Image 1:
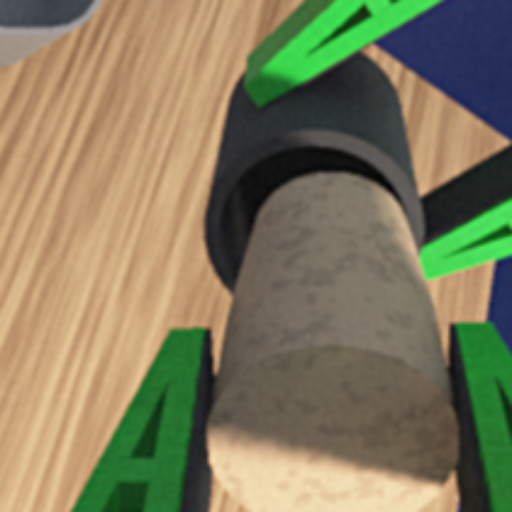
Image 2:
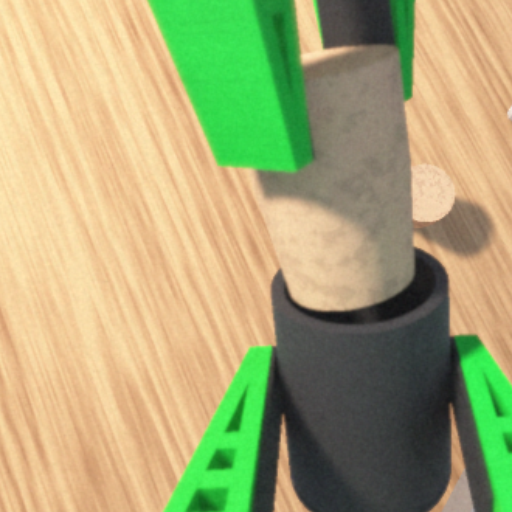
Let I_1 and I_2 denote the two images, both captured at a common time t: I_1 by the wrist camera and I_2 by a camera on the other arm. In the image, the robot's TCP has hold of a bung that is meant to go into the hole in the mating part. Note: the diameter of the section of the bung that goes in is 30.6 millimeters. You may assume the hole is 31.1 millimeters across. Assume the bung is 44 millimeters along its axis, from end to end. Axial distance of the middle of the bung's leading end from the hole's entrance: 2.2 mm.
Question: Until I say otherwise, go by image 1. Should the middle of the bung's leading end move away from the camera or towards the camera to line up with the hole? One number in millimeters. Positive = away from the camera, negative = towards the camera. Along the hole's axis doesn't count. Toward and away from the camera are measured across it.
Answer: 0
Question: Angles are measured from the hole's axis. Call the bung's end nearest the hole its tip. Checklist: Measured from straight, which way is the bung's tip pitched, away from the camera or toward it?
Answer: The tip is pitched 8° toward the camera.
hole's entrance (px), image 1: [313, 232]
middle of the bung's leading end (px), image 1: [331, 238]
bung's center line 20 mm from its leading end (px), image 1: [331, 319]
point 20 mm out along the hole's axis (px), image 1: [312, 296]
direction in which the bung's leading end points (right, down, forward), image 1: [0.02, -0.43, 0.90]
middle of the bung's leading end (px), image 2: [351, 277]
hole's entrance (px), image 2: [359, 280]
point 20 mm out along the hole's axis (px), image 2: [354, 191]
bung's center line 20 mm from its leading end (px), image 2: [334, 184]
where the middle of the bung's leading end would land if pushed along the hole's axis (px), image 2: [352, 287]
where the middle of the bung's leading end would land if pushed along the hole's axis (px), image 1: [331, 231]
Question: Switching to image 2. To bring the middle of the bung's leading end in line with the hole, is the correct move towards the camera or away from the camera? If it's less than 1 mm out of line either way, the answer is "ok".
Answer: away
